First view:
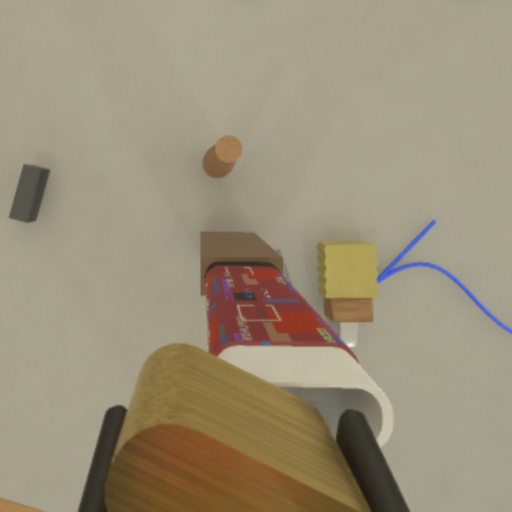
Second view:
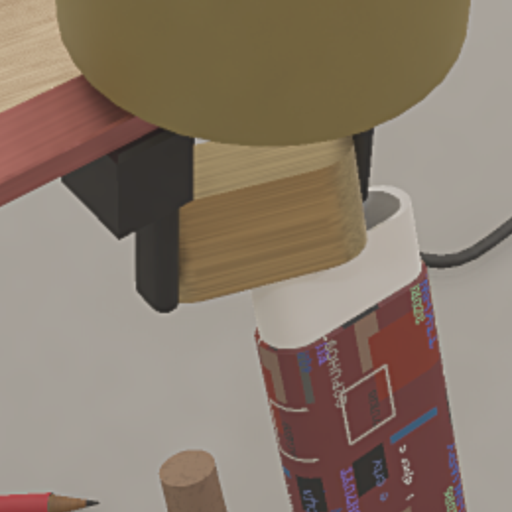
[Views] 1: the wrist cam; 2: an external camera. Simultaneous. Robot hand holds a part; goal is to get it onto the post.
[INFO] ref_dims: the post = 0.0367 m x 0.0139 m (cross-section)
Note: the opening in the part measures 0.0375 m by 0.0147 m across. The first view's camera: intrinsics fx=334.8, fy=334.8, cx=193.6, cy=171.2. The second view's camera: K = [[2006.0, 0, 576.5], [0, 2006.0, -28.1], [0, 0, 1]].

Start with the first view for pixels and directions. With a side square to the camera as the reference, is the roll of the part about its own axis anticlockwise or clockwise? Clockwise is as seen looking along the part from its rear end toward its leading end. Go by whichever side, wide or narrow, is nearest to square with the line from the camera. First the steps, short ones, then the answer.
Across its leading end, its midline runs from (141, 368) to (322, 458)
Square to the camera, that would run from (132, 424) to (332, 401)
So it's rolled about 33° clockwise
=> clockwise
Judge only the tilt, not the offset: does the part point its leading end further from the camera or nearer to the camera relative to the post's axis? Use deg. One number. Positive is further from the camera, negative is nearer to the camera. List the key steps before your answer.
If it were straight, the part would be seen about 34° from end-on
It's seen about 36° from end-on
Its rear end leans 36 - 34 = 2° further from the camera, so its leading end points nearer to the camera
=> -2
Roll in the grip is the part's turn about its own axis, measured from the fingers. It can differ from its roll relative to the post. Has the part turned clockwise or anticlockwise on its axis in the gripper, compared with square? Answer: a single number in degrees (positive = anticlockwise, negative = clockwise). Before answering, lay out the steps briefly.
Across its leading end, its midline runs from (141, 368) to (322, 458)
Square in the fingers, that would run from (131, 411) to (332, 415)
So it's rolled about 26° clockwise
=> -26
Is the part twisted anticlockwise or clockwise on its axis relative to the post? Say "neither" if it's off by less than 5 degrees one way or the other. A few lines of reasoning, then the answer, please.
Across its leading end, its midline runs from (141, 368) to (322, 458)
Matched to the post, that would run from (131, 411) to (332, 415)
So it's rolled about 26° clockwise
=> clockwise
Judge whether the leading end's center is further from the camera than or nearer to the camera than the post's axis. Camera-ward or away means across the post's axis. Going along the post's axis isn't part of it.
nearer
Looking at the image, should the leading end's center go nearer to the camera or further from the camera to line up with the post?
further
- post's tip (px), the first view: (304, 417)
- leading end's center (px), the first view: (231, 413)
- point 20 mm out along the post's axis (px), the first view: (346, 510)
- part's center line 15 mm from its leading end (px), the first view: (240, 481)
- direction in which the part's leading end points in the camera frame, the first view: [0.02, 0.00, 1.00]
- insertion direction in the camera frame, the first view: [0.02, 0.04, 1.00]
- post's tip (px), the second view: (329, 231)
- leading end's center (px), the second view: (259, 258)
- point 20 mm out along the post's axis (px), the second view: (312, 142)
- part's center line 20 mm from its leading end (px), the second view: (244, 170)
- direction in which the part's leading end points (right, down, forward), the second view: [0.07, 0.88, 0.46]
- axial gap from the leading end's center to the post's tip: 1.5 mm
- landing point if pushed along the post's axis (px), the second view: (261, 264)
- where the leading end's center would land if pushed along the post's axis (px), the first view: (230, 408)
